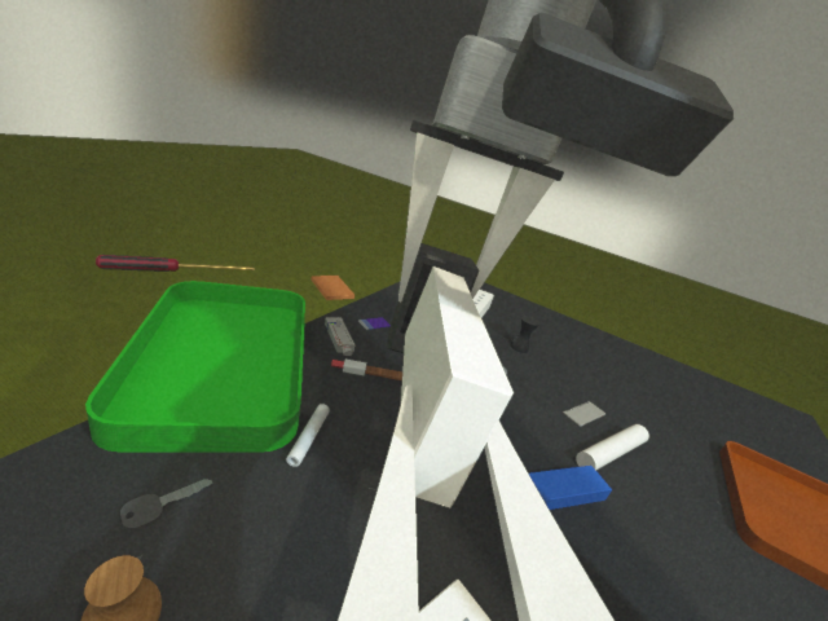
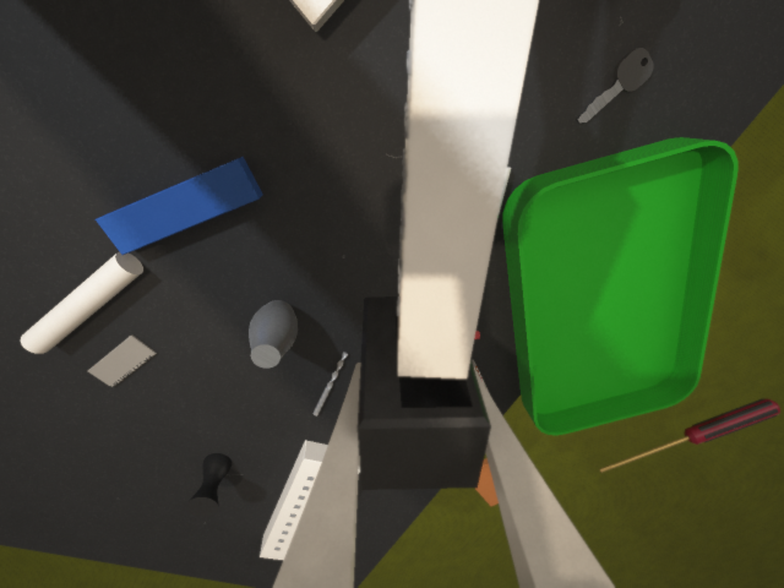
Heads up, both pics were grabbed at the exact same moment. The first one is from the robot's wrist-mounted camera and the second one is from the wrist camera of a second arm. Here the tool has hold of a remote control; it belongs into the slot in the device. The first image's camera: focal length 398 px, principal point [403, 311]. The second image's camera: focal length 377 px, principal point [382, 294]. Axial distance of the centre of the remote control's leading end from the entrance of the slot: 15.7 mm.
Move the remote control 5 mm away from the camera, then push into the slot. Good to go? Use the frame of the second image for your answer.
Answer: No. Roll the remote control 3° counterclockwise, as seen from its tail end. Then make that move, and guide it straight in.
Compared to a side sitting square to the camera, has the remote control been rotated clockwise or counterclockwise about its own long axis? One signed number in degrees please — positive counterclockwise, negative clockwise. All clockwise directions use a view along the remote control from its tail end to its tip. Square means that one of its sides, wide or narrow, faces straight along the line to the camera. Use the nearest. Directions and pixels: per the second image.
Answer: 7
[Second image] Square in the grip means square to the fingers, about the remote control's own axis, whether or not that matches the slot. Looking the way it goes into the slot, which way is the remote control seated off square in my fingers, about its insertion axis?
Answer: Clockwise
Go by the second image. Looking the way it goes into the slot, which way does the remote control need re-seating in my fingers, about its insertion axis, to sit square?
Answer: Counterclockwise
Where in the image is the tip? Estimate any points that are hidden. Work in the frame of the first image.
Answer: [433, 306]
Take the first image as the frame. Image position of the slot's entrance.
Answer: [427, 303]
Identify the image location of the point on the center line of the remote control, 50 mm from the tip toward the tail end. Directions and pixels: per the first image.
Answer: [437, 338]
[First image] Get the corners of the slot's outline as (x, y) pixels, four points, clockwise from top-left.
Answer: [423, 263], [456, 273], [431, 341], [399, 332]
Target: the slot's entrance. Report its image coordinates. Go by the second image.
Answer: [428, 353]
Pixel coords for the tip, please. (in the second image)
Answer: [427, 328]
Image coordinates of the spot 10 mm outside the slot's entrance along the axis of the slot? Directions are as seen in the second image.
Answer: [429, 332]
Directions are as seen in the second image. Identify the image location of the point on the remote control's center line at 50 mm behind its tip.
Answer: [442, 180]
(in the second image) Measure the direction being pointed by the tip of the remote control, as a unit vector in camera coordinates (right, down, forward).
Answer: [-0.01, 0.83, 0.55]
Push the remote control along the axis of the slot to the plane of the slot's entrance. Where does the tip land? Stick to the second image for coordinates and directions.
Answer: [425, 362]
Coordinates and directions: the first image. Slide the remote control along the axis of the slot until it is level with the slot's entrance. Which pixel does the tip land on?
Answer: [432, 298]
